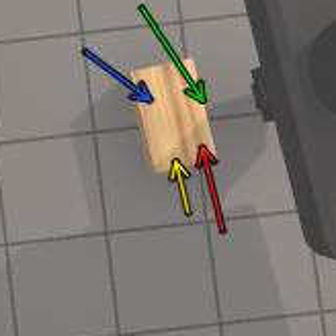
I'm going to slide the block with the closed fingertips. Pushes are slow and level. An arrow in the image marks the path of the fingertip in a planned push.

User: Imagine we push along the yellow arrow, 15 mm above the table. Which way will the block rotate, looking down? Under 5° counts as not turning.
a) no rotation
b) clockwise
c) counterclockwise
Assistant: a
